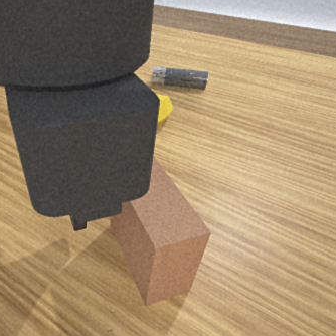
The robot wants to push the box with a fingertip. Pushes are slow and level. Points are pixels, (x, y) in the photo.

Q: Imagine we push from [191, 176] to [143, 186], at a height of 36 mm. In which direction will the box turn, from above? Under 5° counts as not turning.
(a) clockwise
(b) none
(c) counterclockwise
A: c
